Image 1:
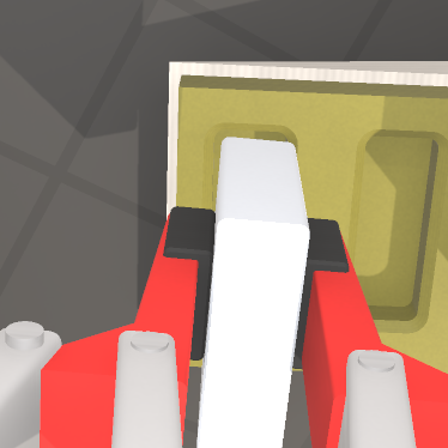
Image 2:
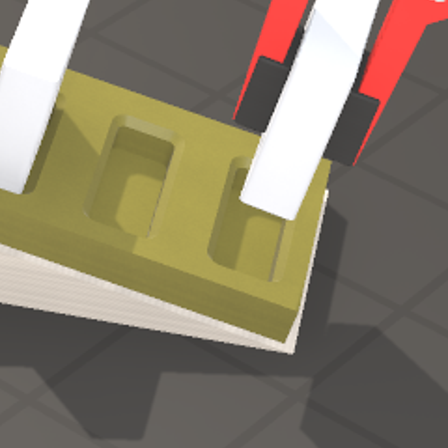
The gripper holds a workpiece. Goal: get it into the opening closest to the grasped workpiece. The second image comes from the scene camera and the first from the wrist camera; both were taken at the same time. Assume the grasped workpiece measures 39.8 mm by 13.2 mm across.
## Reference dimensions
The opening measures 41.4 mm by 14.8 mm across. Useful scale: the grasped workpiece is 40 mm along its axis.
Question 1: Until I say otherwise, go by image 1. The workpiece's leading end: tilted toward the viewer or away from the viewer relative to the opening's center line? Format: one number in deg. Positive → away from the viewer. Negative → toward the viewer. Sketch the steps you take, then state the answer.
If it were straight, the workpiece would be seen about 23° from end-on
It's seen about 23° from end-on
Its back end leans 23 - 23 = 0°
Answer: 0
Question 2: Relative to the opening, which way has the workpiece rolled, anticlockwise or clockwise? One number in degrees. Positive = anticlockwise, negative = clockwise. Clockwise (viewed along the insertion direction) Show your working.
Across its leading end, its midline runs from (214, 238) to (281, 244)
Matched to the opening, that would run from (214, 240) to (281, 242)
So it's rolled about 3° clockwise
Answer: -3
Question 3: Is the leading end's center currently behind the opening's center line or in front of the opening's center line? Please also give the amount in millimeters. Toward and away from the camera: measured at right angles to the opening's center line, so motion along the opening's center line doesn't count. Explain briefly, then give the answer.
Image 1: leading end at (248, 241), opening at (246, 229)
Image 2: leading end at (281, 165), opening at (256, 217)
Let g be the gap along the axis, d the offset away from image 1's camera, and s the offset to the right in image 1
s ≈ 0.3 mm
In image 1 it looks 2.2 mm out along the axis: 0.38 g + 0.93 d = 2.2
In image 2 it looks 13.4 mm out along the axis: 0.81 g + 0.57 d - 0.09 s = 13.4
Solving: g = 20.9 mm, d = -6.2 mm
Answer: in front, 6.2 mm
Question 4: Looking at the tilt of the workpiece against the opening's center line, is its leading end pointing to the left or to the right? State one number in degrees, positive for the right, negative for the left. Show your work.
Leading end at (248, 241)
30 mm back along its center line: (250, 315)
If it were straight, that would be at (250, 315)
The difference has a component of 0.0 px to the right
At about 6.33 px/mm, that's 0.0 / 6.33 = 0.0 mm
Its back end leans asin(0.0 / 30) = 0° that way
Answer: 0
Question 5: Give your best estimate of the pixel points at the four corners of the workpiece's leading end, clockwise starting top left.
(224, 137), (293, 144), (270, 336), (206, 331)
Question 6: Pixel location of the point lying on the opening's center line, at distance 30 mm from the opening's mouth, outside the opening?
(247, 292)
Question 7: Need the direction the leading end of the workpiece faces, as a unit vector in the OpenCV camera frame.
[0.00, -0.39, 0.92]
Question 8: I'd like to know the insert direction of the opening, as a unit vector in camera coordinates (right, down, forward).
[0.00, -0.39, 0.92]
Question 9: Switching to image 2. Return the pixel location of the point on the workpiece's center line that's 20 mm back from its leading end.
(310, 97)
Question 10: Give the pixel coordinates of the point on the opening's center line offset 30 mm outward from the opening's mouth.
(297, 119)
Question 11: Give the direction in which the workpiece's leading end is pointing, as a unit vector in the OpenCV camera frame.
[-0.24, 0.72, 0.65]
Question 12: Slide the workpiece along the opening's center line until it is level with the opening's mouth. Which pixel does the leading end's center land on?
(253, 232)
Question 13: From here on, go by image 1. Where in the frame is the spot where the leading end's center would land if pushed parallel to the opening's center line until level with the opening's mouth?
(247, 202)
